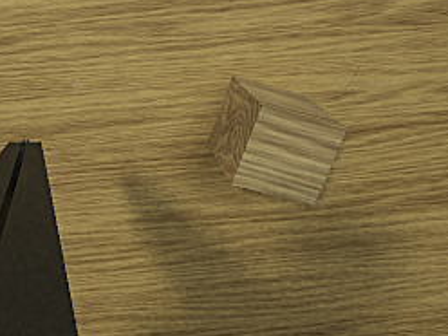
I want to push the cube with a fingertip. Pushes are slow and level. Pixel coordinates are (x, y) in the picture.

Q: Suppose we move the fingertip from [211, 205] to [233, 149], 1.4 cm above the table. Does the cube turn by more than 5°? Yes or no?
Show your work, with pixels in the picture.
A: In the picture, it goes mostly up.
The center of mass is at [270, 136]. Projected to the push's height, it's at [267, 132].
The push's line passes left of the center of mass.
Pushing up, left of the center of mass, turns it clockwise.
Answer: Yes
